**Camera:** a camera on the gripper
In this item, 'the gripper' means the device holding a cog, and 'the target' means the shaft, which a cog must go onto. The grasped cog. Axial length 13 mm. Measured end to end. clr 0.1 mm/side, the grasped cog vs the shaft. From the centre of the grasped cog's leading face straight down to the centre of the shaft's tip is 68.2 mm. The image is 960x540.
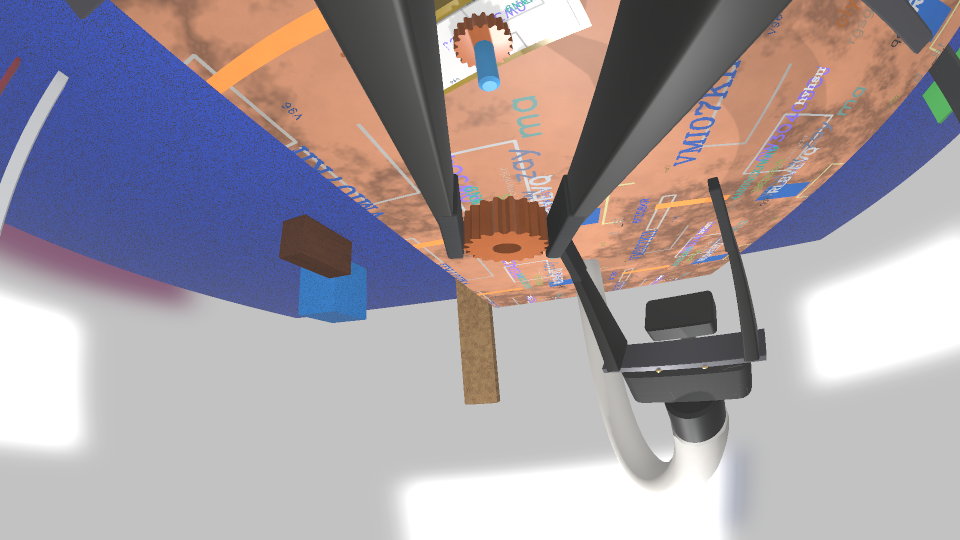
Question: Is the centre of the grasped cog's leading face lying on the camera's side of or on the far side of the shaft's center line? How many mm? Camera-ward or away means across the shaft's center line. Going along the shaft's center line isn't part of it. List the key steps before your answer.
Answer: Leading end at (505, 216), shaft at (489, 86)
Gap along the axis ≈ 68.2 mm
Pushed straight on, it lands at (488, 87)
Its miss has a component of 1.5 px away from the camera
Scale that way ≈ 1.49 px/mm
Offset = 1.5 / 1.49 = 1.0 mm
Final answer: Far side, 1.0 mm

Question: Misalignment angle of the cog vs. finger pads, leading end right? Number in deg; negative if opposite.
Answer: 0

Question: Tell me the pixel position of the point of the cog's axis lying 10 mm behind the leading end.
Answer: (506, 241)

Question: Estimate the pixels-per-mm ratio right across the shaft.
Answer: 2.2

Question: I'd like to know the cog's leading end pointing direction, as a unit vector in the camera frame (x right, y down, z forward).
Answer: [-0.01, -0.96, 0.29]

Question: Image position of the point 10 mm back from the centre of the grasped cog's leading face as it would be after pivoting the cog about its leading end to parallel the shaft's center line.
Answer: (508, 241)

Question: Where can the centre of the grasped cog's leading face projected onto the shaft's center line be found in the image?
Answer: (507, 215)
